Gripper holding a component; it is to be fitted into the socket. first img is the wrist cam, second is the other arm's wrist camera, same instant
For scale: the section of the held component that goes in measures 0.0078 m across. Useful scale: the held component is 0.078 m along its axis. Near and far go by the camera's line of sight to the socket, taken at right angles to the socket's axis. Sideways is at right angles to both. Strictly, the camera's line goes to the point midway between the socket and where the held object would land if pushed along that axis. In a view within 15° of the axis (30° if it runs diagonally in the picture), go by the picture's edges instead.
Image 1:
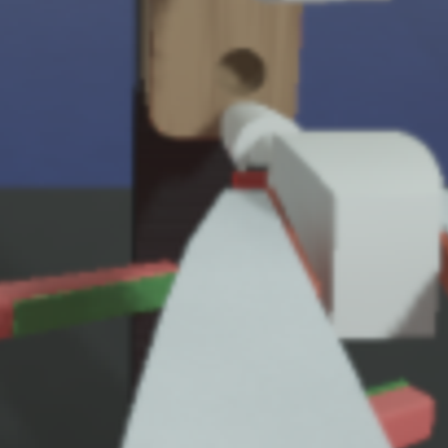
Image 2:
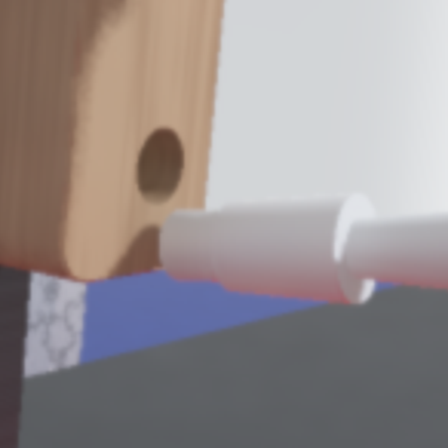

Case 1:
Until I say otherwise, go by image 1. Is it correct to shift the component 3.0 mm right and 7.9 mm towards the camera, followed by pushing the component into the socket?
No. Tilt the component's back end 7° left and 6° away from the camera, pivoting on its tip. Then make that move, and guide it straight in.
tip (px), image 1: (242, 124)
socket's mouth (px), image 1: (240, 72)
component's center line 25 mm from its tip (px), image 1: (275, 156)
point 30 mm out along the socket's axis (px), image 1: (266, 132)
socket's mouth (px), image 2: (160, 166)
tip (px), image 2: (177, 244)
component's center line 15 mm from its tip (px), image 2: (298, 247)
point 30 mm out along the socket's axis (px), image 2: (405, 207)
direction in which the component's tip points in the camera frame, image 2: [-0.87, 0.02, 0.50]
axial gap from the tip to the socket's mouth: 2.9 mm
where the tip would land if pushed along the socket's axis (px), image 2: (155, 240)
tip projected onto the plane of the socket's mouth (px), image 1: (240, 118)
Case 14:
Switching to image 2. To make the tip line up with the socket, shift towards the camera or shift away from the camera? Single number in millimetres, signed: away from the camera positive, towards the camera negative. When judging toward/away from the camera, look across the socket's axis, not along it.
-1.7
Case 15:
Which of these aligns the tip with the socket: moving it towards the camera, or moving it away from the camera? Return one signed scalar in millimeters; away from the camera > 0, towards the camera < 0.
-1.7
